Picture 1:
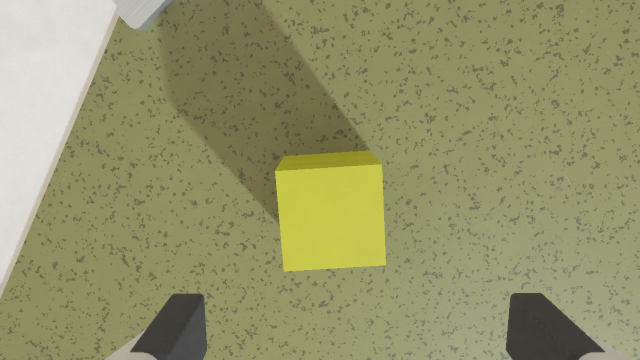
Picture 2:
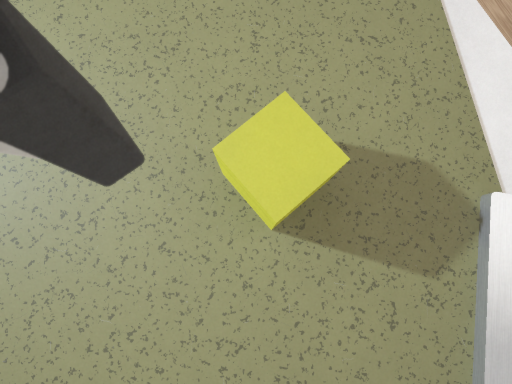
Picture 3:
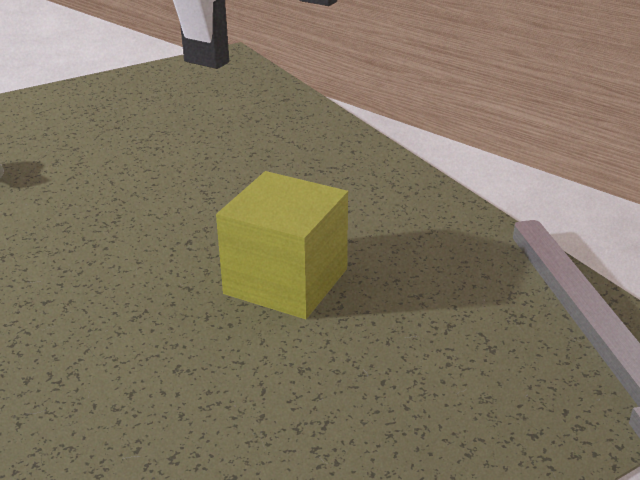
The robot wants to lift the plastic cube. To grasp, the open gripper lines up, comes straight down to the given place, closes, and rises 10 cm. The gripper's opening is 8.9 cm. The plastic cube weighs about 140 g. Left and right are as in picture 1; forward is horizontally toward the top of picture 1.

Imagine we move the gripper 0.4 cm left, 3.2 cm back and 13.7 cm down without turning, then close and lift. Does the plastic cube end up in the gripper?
No
